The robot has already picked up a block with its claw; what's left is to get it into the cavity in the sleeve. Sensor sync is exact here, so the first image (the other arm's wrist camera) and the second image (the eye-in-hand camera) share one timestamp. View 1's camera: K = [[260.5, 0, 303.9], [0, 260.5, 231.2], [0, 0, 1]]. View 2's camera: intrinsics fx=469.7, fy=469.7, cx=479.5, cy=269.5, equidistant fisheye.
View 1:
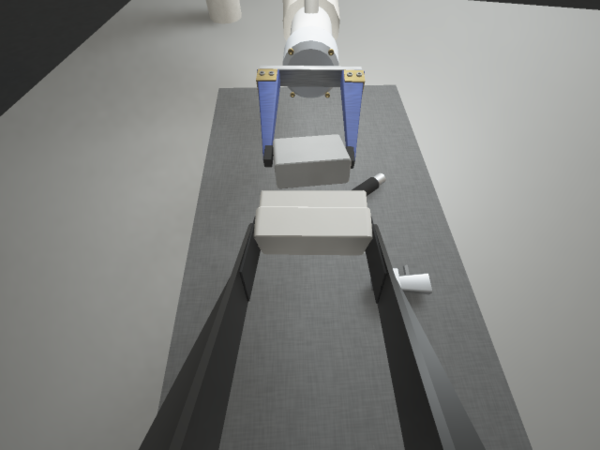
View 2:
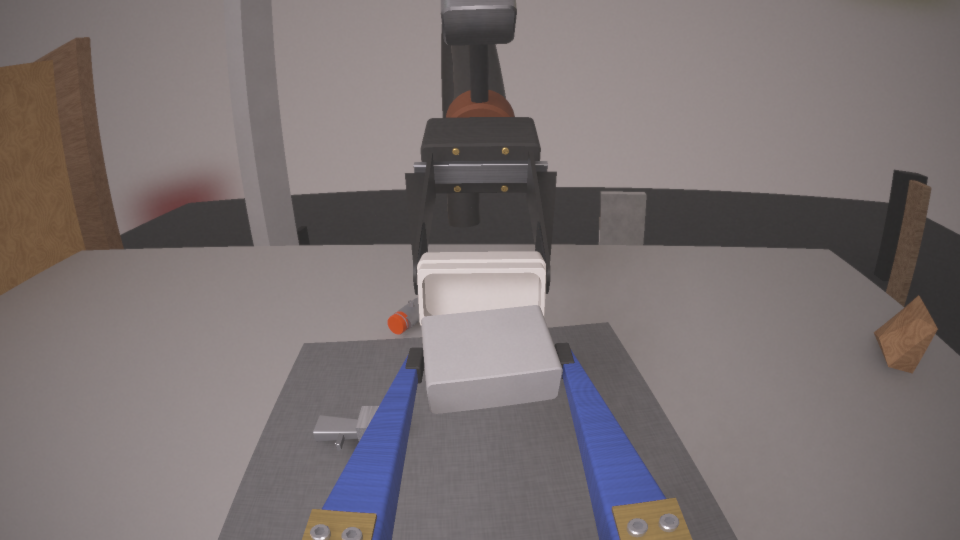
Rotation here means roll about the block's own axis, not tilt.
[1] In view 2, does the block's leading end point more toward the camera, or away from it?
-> away

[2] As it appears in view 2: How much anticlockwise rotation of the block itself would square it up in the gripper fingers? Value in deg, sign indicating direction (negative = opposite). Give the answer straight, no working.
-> 2
